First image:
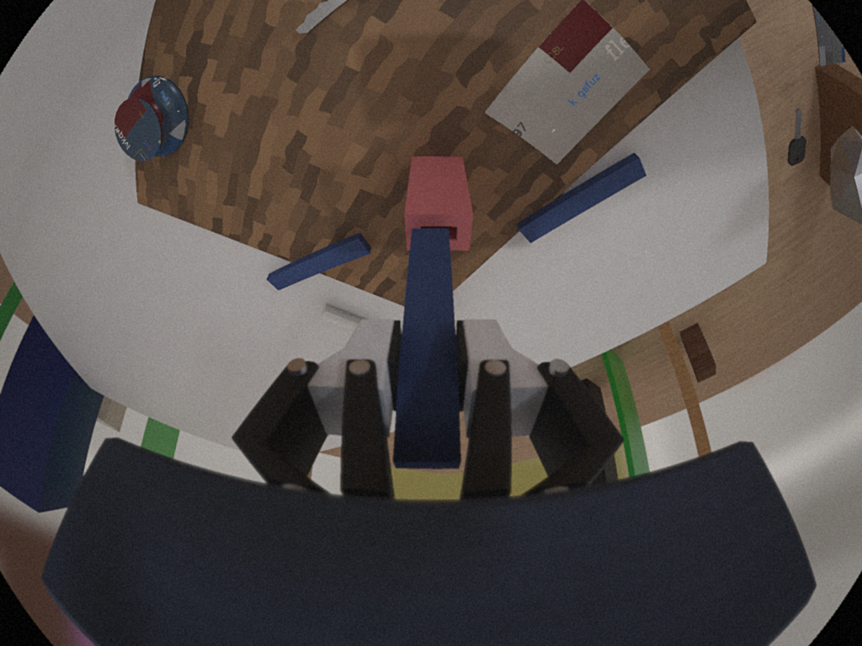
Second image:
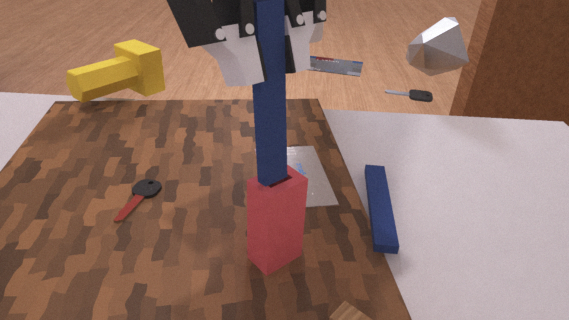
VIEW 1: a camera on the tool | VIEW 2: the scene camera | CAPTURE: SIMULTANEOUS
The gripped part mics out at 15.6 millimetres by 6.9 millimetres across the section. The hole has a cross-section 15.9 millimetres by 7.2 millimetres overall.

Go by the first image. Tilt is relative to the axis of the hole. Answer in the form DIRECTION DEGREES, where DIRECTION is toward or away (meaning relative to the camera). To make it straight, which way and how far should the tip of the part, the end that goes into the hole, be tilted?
toward 5
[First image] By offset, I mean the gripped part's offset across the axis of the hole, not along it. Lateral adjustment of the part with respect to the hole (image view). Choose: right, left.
Right
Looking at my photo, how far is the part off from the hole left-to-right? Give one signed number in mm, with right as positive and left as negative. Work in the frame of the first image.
-3.5 mm
